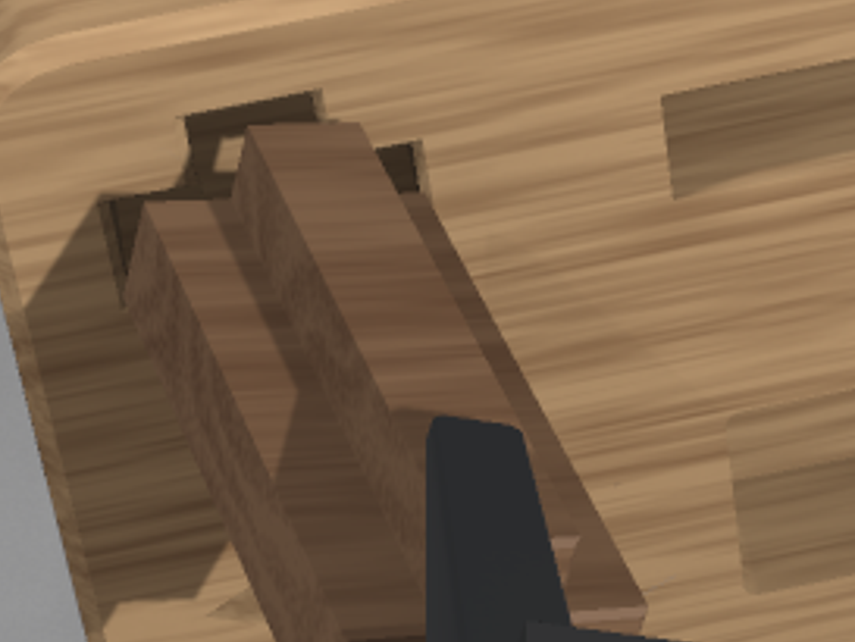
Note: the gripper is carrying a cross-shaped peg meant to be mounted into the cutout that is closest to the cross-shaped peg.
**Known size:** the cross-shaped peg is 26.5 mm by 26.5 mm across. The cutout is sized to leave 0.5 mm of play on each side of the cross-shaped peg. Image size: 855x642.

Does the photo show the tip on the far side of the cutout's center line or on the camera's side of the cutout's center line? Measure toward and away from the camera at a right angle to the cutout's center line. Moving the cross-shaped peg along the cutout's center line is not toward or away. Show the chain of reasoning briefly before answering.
Tip at (273, 240), cutout at (271, 226)
Gap along the axis ≈ 4.0 mm
Pushed straight in, it lands at (267, 211)
Its miss has a component of 14.9 px towards the camera
Scale that way ≈ 8.37 px/mm
Offset = 14.9 / 8.37 = 1.8 mm
Final answer: Camera's side

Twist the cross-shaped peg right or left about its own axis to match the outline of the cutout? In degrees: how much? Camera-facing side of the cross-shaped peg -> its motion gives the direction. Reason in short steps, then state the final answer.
Across its tip, its midline runs from (138, 245) to (404, 235)
Matched to the cutout, that would run from (137, 284) to (406, 196)
So it's rolled about 20° right
Final answer: 20° left

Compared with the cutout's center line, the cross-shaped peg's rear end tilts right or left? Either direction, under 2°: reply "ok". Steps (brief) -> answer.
Tip at (273, 240)
30 mm back along its center line: (378, 455)
If it were straight, that would be at (315, 473)
The difference has a component of 65.2 px right
At about 11.95 px/mm, that's 65.2 / 11.95 = 5.5 mm
Its rear end leans asin(5.5 / 30) = 11° that way, so its tip points left
Final answer: Right
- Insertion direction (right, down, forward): [-0.19, -0.60, 0.78]
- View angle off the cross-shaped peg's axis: 42°
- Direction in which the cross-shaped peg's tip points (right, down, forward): [-0.36, -0.55, 0.75]
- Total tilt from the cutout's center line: 10°
